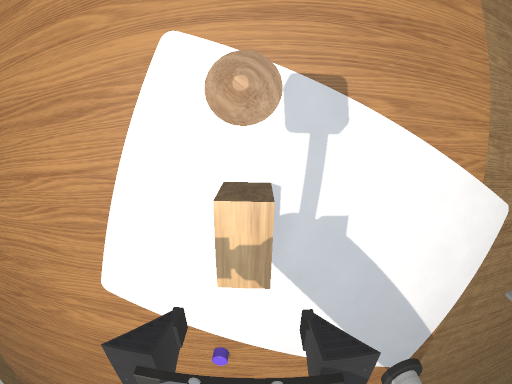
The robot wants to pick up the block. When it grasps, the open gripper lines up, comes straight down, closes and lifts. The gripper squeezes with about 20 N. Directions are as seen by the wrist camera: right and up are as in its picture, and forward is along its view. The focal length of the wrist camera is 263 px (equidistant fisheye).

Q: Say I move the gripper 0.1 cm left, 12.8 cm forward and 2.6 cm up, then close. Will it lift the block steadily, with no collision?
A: Yes

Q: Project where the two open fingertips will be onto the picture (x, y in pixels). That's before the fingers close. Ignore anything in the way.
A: [214, 238] and [279, 238]

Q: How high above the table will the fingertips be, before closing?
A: 3.9 cm

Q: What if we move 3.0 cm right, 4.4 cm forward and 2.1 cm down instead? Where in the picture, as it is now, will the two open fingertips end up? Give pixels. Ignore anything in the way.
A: [240, 318] and [327, 315]

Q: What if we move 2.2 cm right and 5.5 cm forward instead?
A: [230, 287] and [316, 286]

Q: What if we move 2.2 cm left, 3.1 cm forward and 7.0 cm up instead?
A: [162, 197] and [262, 197]

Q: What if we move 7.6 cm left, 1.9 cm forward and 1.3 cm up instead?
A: [93, 276] and [178, 286]
